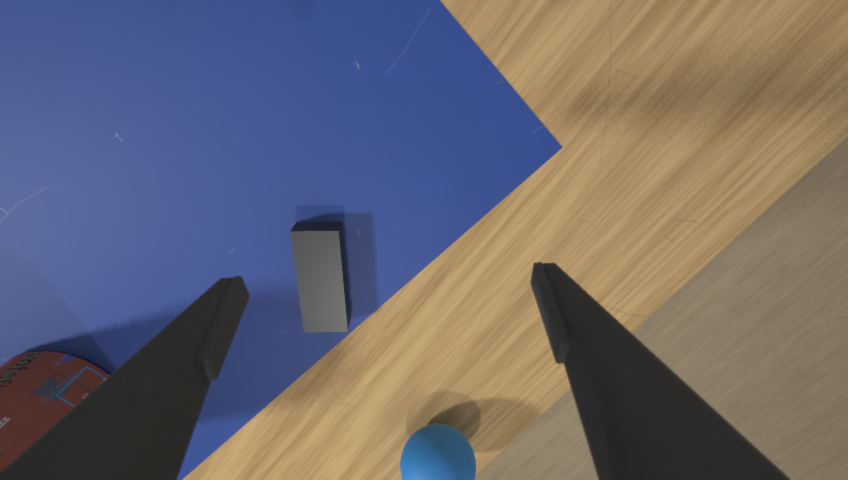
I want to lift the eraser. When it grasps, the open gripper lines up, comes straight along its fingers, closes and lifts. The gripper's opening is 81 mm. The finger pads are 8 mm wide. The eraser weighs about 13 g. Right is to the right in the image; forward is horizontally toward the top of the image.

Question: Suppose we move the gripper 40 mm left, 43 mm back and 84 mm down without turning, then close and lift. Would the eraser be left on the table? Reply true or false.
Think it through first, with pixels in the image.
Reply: Open fingertips: (240, 280) and (402, 272)
Their height above the table: 8 mm
Way in: clear.
The fingers overlap it by 5 mm from their tips.
Width at the pads: 22 mm
Once gripped, the pads press on it head-on.
Weight: about 13 g
Center of mass: (322, 278)
The pads can hold that.
Answer: false
